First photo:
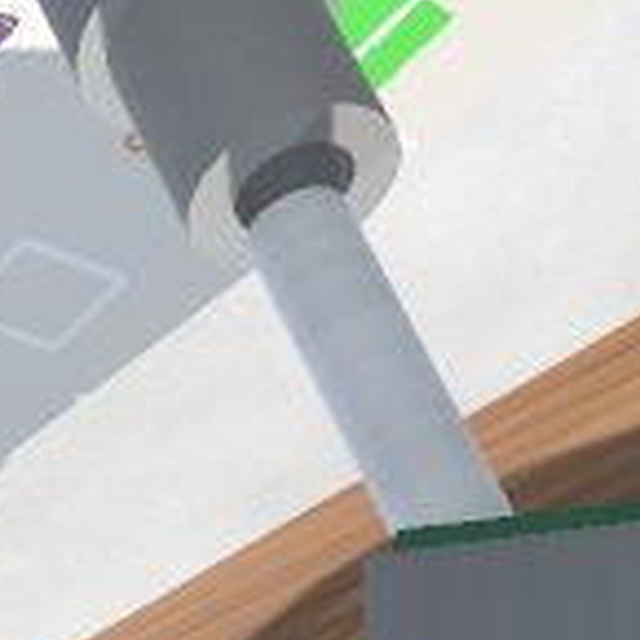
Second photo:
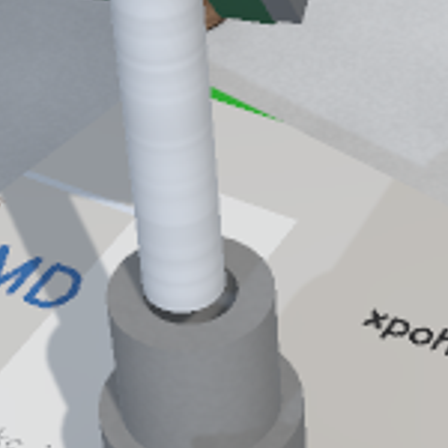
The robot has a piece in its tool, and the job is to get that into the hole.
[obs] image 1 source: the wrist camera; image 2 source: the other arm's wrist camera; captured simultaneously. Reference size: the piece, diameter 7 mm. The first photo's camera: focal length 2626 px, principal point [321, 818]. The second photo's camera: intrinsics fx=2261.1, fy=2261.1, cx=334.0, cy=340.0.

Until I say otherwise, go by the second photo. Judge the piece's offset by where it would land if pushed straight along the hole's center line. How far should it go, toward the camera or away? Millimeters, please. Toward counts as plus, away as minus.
-1.1 mm

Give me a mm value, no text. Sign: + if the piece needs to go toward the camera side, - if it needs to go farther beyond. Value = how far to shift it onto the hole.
-1.1

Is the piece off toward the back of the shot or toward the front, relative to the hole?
Toward the front
